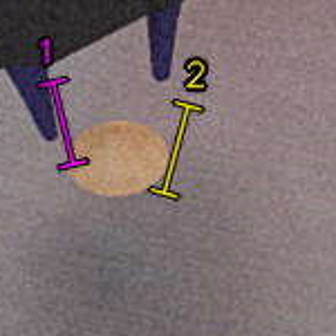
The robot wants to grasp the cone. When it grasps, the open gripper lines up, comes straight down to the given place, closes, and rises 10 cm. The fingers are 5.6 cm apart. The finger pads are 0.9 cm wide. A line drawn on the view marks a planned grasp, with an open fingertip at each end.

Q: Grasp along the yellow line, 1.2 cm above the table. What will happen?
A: The fingers miss it, and close on air.
